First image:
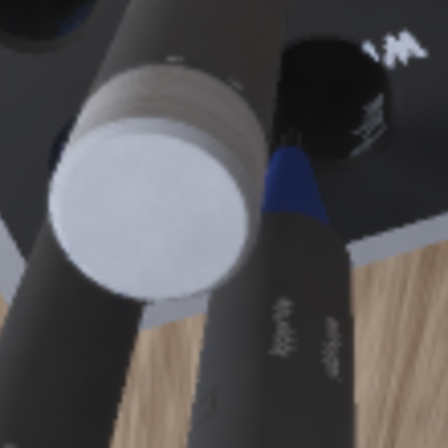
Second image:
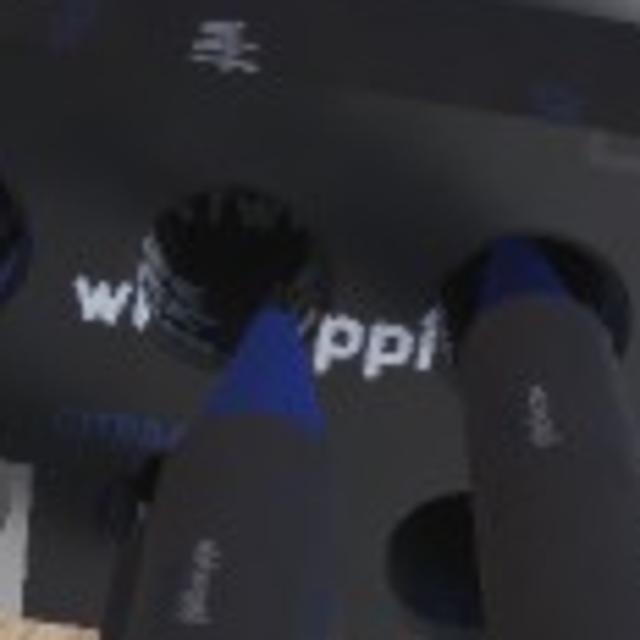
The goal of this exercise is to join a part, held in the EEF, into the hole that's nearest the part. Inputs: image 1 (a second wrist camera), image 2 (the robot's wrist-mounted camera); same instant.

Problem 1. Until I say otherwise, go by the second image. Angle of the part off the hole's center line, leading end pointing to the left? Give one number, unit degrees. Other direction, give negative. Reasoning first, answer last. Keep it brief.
Leading end at (280, 287)
50 mm back along its center line: (248, 533)
If it were straight, that would be at (260, 527)
The difference has a component of 11.8 px to the left
At about 10.82 px/mm, that's 11.8 / 10.82 = 1.1 mm
Its rear end leans asin(1.1 / 50) = 1° that way, so its leading end points to the right
Answer: -1
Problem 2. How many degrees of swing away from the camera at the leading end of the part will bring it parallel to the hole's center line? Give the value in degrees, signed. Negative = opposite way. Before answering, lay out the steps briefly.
If it were straight, the part would be seen about 26° from end-on
It's seen about 27° from end-on
Its rear end leans 27 - 26 = 1° further from the camera, so its leading end points nearer to the camera
Answer: +1
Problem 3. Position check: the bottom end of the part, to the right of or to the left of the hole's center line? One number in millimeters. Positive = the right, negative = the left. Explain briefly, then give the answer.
Leading end at (280, 287), hole at (228, 280)
Gap along the axis ≈ 2.9 mm
Pushed straight in, it lands at (281, 276)
Its miss has a component of 52.0 px to the right
Scale that way ≈ 8.39 px/mm
Offset = 52.0 / 8.39 = 6.2 mm
Answer: +6.2
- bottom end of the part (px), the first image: (292, 132)
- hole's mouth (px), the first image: (325, 105)
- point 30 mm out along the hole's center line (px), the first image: (321, 196)
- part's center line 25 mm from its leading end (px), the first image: (287, 206)
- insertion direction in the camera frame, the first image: [-0.01, -0.44, 0.90]
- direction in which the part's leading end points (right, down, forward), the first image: [-0.02, -0.42, 0.91]
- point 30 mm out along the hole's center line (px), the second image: (210, 407)
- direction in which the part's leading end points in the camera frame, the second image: [0.04, -0.47, 0.88]
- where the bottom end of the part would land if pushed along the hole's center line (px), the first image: (293, 124)
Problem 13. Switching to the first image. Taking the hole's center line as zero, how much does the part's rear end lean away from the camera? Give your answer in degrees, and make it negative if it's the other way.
-1
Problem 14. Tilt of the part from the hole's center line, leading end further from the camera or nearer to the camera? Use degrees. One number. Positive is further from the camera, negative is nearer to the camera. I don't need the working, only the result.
+1
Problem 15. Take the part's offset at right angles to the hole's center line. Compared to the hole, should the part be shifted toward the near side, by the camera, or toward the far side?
Toward the near side, 3.9 mm.
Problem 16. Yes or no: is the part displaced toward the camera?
No
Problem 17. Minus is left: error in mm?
-5.0 mm
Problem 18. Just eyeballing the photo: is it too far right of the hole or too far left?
It's too far left.
